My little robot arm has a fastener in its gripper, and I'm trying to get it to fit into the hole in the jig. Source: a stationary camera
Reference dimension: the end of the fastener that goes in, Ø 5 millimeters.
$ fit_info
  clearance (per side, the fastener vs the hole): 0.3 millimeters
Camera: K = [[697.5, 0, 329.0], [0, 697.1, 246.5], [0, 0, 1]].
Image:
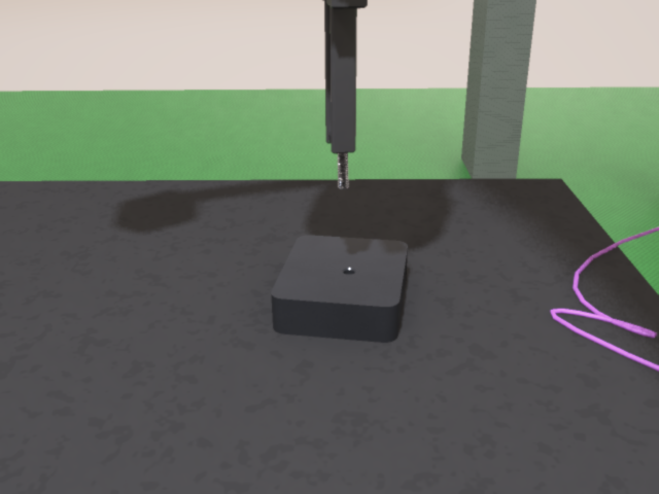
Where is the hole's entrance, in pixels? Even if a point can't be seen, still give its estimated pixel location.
(349, 271)

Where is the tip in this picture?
(343, 187)

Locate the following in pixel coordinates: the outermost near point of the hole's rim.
(349, 273)

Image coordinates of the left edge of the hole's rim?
(343, 271)

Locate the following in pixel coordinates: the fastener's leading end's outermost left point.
(337, 187)

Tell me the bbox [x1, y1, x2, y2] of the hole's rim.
[343, 268, 354, 273]

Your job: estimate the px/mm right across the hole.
2.1

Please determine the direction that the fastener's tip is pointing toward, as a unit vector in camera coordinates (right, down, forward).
[0.03, 0.88, 0.48]

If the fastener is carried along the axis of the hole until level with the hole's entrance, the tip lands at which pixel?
(343, 273)

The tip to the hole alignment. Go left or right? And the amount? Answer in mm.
right, 2.9 mm

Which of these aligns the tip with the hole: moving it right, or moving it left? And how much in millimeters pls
right, 2.9 mm

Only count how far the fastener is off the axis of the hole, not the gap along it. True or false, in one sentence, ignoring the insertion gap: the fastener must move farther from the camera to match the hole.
True, it must move farther from the camera.

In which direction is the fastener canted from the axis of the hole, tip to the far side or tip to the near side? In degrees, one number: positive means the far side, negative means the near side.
3

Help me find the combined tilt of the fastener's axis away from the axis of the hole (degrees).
3°

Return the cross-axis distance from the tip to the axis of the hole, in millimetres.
3.8 mm
